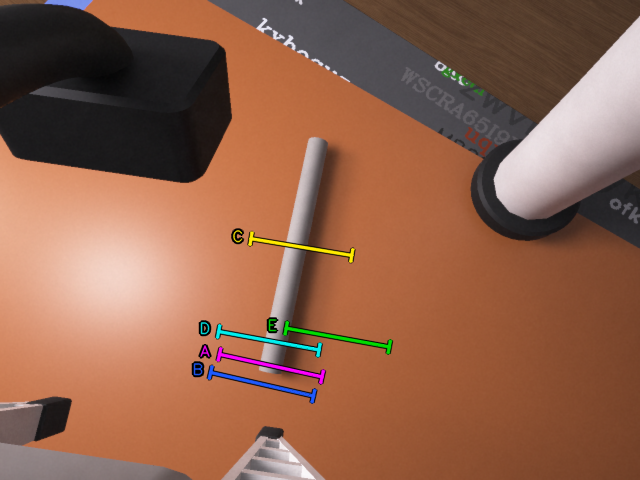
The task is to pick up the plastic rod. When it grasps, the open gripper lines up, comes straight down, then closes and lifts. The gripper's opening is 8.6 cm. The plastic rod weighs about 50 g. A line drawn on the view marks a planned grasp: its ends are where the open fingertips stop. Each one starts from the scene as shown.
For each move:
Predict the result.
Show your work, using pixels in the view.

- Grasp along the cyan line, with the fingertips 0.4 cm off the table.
Open fingertips: [218, 331] and [318, 349]
Way in: clear.
The fingers overlap it by 1.4 cm from their tips.
Width at the pads: 1.8 cm
Once gripped, the pads press on it head-on.
Weight: about 50 g
Center of mass: [295, 249], 8.0 cm horizontally from the middle of where it's gripped
The pads can hold that.
Answer: It's held firmly, and lifts cleanly.

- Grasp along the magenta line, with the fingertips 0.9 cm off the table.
Open fingertips: [219, 354] and [322, 376]
Way in: clear.
The fingers overlap it by 0.9 cm from their tips.
Width at the pads: 1.8 cm
Once gripped, the pads press on it about 5° from head-on.
Weight: about 50 g
Center of mass: [295, 249], 10.0 cm horizontally from the middle of where it's gripped
The pads can hold that.
Answer: It's held firmly, and lifts cleanly.
